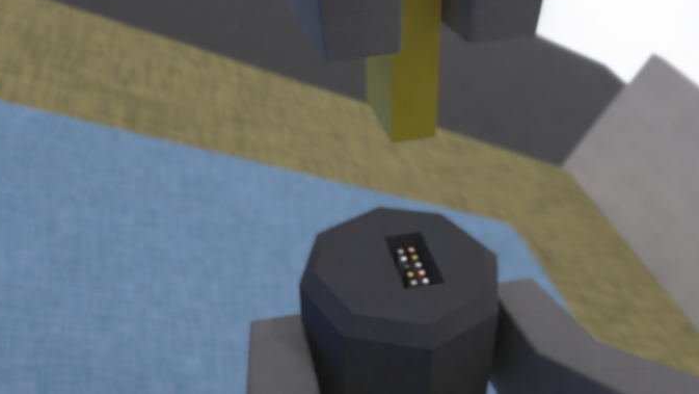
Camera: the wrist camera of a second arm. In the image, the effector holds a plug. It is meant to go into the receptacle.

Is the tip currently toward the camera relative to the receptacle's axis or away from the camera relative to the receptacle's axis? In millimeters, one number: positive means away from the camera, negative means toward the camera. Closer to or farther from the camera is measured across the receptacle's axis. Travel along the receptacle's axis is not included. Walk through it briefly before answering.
Tip at (399, 119), receptacle at (413, 258)
Gap along the axis ≈ 28.6 mm
Pushed straight in, it lands at (394, 267)
Its miss has a component of 9.9 px toward the camera
Scale that way ≈ 3.99 px/mm
Offset = 9.9 / 3.99 = 2.5 mm
Answer: -2.5

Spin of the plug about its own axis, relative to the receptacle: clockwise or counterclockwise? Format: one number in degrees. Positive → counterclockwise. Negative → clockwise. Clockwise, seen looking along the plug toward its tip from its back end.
1

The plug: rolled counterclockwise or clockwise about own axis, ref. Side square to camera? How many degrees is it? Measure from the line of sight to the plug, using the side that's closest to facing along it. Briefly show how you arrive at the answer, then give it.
Across its tip, its midline runs from (378, 122) to (420, 116)
Square to the camera, that would run from (377, 119) to (421, 119)
So it's rolled about 17° counterclockwise
Answer: counterclockwise, 17°

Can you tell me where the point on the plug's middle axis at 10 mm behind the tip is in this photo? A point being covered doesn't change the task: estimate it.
(400, 57)

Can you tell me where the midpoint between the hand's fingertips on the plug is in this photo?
(405, 19)

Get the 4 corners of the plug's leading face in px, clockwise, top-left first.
(367, 102), (407, 97), (435, 138), (390, 144)

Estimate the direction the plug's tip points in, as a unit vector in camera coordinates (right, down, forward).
[0.04, 0.88, 0.48]

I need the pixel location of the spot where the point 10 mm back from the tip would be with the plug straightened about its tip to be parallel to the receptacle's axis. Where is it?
(401, 57)

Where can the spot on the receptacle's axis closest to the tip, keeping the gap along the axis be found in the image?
(420, 112)
